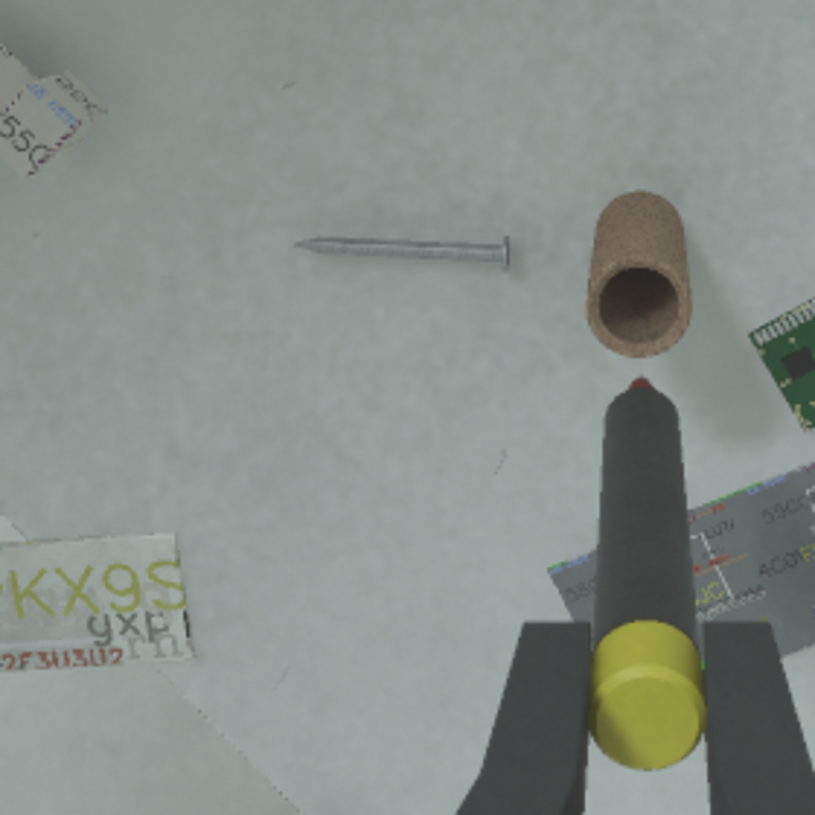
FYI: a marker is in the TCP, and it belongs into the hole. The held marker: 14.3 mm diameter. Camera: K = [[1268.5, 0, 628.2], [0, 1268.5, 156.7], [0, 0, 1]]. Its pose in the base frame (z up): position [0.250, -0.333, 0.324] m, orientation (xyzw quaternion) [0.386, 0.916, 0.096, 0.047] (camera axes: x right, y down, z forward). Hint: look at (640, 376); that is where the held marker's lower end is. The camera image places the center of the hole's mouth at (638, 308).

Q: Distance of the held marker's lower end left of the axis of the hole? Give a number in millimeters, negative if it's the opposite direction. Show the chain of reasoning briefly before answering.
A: Leading end at (640, 376), hole at (638, 308)
Gap along the axis ≈ 8.1 mm
Pushed straight in, it lands at (641, 362)
Its miss has a component of 2.7 px right
Scale that way ≈ 4.69 px/mm
Offset = 2.7 / 4.69 = 0.6 mm
Final answer: -0.6

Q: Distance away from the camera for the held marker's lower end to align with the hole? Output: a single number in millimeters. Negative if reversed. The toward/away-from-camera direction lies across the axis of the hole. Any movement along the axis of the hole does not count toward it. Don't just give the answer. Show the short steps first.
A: Leading end at (640, 376), hole at (638, 308)
Gap along the axis ≈ 8.1 mm
Pushed straight in, it lands at (641, 362)
Its miss has a component of 54.2 px away from the camera
Scale that way ≈ 4.45 px/mm
Offset = 54.2 / 4.45 = 12.2 mm
Final answer: -12.2

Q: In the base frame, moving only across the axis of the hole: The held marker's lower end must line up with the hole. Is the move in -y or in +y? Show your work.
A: Move right ≈ -0.6 mm, along [-0.69, 0.72, 0.00]
Move away from the camera ≈ -12.2 mm, along [0.72, 0.69, 0.00]
y: -0.6 × 0.72 + -12.2 × 0.69 = -8.8 mm
Final answer: -y

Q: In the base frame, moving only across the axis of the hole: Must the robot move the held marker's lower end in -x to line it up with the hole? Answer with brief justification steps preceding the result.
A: Move right ≈ -0.6 mm, along [-0.69, 0.72, 0.00]
Move away from the camera ≈ -12.2 mm, along [0.72, 0.69, 0.00]
x: -0.6 × -0.69 + -12.2 × 0.72 = -8.4 mm
Final answer: Yes

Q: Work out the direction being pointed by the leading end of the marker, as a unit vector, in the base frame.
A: [0.02, 0.01, -1.00]

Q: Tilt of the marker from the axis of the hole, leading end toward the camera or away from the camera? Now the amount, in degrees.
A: Away, 1°

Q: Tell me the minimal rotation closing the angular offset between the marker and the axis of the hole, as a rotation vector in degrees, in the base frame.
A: [0, 1, 0]

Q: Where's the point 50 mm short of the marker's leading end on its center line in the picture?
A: (642, 483)

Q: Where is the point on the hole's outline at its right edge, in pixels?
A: (679, 308)

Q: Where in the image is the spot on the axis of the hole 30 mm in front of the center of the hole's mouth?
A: (638, 360)

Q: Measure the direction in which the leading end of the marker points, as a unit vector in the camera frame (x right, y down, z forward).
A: [0.00, -0.19, 0.98]

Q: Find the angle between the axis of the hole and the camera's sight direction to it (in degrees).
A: 19°
